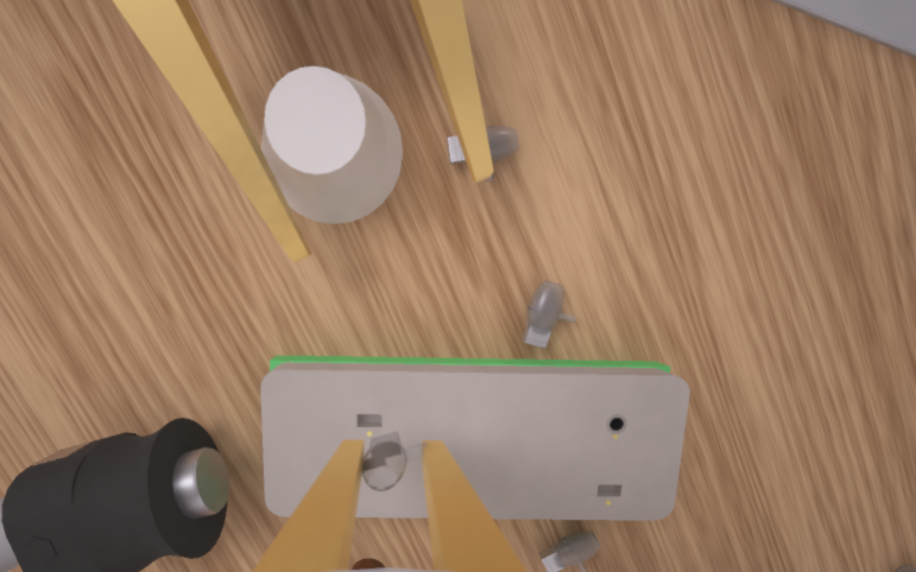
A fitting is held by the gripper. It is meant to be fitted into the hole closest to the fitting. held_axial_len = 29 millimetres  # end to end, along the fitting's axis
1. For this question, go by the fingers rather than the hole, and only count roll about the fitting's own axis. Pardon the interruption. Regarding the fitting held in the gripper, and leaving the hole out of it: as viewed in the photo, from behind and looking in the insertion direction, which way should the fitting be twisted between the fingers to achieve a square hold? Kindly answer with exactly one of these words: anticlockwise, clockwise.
clockwise

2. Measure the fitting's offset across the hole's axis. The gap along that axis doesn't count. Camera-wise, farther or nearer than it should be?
Nearer

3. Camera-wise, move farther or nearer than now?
Farther

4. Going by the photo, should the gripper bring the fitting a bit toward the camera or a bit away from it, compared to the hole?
A bit away from the camera, 3.3 mm.

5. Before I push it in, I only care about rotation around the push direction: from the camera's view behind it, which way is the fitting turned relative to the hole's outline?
Counterclockwise

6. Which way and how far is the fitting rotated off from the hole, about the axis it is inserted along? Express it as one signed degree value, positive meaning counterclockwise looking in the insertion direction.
+18°

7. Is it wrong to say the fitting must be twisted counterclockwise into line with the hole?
Yes

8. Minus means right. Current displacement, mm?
-7.4 mm

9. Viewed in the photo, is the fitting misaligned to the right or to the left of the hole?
Right

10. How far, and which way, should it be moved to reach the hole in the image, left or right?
7.4 mm left
